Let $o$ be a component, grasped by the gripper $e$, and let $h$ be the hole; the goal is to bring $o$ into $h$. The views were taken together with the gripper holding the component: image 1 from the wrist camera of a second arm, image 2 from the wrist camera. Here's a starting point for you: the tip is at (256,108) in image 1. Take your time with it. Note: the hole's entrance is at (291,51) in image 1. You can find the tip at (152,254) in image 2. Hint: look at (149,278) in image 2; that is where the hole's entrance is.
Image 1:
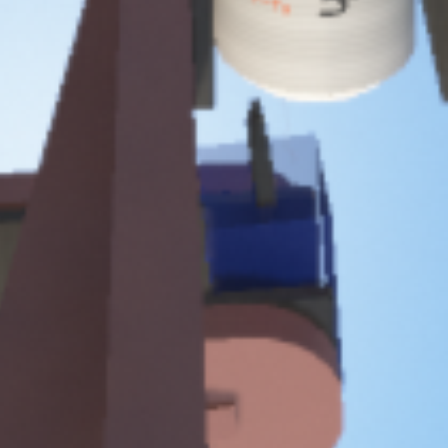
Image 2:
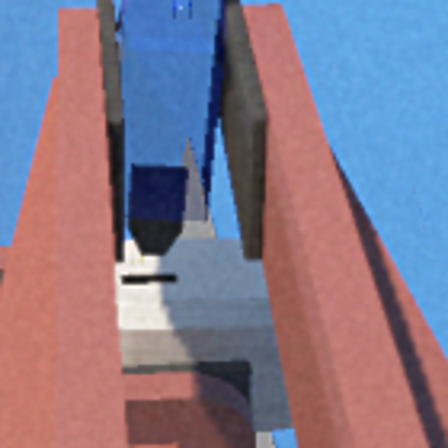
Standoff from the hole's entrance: 5.0 mm
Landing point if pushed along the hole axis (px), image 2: (151,294)
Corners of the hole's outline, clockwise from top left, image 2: (120,274), (177,273), (178,283), (121,284)
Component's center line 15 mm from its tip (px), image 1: (269,259)
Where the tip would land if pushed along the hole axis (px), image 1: (256,52)
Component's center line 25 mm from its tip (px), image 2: (171,32)
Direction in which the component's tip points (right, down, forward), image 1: [-0.08, -0.87, -0.48]

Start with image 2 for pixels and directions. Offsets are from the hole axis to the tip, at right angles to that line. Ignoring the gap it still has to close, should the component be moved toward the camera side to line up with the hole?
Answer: No
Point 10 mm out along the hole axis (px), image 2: (149,199)
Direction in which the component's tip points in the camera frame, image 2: [-0.06, 0.93, 0.37]

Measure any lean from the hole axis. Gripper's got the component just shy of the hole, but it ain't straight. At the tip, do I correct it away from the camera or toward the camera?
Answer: Away

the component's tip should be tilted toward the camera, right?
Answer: no
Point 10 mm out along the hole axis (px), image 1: (290,163)

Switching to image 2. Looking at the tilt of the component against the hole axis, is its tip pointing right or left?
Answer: Left

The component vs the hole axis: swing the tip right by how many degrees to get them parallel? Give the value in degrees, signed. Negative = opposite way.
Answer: 3.8

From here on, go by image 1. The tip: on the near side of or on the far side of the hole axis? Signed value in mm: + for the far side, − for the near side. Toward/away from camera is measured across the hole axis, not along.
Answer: -0.1

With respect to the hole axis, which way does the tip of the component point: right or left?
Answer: Left

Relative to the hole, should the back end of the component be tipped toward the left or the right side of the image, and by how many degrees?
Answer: Toward the left side, 3.7 degrees
